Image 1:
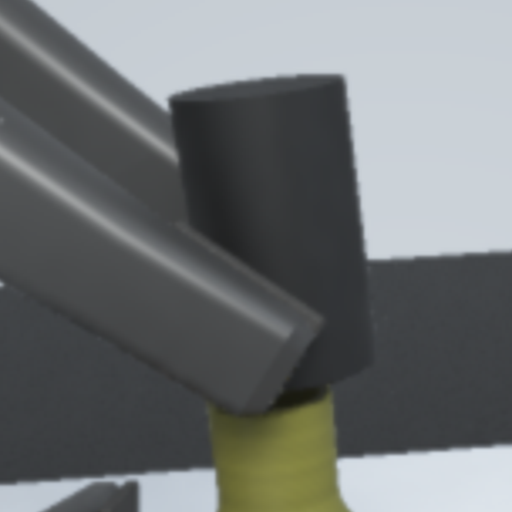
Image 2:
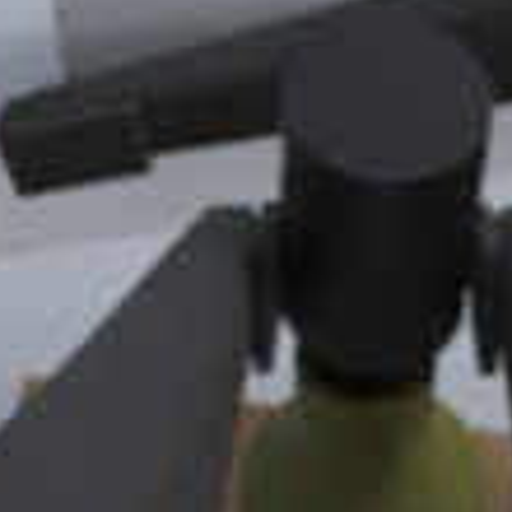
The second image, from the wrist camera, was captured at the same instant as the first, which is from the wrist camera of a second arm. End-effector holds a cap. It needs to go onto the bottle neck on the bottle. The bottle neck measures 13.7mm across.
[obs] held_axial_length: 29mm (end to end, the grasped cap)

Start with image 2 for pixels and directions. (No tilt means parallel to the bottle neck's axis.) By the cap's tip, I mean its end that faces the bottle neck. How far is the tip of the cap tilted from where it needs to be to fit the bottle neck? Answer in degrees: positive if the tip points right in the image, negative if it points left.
-2°

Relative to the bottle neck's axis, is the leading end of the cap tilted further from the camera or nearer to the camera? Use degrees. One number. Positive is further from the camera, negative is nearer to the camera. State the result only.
+3

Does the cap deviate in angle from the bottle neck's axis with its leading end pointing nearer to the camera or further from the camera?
Further

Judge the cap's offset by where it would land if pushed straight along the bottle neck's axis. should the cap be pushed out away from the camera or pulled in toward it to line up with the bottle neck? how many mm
pulled in toward the camera, 3.6 mm

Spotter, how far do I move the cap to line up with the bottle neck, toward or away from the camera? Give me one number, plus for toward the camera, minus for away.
+3.6 mm
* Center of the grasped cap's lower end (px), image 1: [297, 366]
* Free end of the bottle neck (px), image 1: [269, 394]
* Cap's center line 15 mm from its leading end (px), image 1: [276, 226]
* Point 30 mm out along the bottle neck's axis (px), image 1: [241, 109]
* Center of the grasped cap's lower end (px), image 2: [373, 298]
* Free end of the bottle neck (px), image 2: [365, 350]
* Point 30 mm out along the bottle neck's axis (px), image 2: [370, 134]
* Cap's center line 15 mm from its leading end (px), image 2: [380, 200]
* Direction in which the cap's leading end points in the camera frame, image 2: [-0.03, 0.60, 0.80]
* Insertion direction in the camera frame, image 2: [0.00, 0.64, 0.77]
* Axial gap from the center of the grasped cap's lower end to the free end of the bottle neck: 3.4 mm
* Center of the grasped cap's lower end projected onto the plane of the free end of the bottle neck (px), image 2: [372, 320]
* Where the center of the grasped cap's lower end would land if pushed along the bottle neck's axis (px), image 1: [299, 396]

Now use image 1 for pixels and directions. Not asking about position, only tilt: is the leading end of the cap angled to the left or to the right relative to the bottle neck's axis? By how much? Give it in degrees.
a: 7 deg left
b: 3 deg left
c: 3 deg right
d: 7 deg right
c

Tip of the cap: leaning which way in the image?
Right
